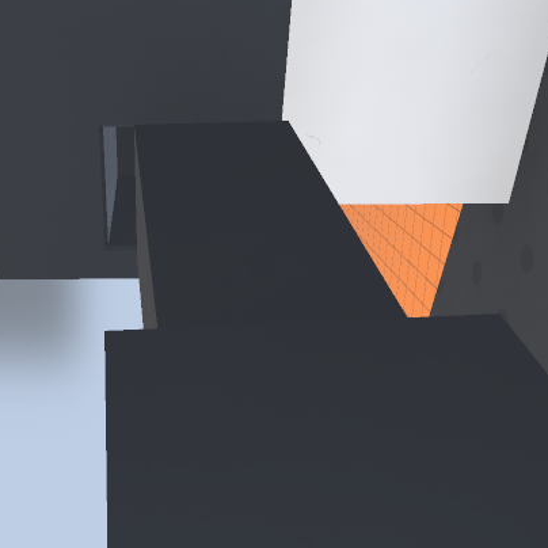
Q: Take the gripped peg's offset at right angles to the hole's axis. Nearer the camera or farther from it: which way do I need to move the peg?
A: Farther from it.

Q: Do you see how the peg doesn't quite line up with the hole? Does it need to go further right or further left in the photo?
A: It needs to go further left.

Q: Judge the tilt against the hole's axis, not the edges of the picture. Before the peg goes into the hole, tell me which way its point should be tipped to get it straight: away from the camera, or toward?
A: Away

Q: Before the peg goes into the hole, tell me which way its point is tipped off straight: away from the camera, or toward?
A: Toward

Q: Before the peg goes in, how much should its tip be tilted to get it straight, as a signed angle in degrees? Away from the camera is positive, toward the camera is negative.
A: +2°

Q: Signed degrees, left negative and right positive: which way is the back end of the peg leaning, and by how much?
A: +4°

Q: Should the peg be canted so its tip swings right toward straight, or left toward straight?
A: Right
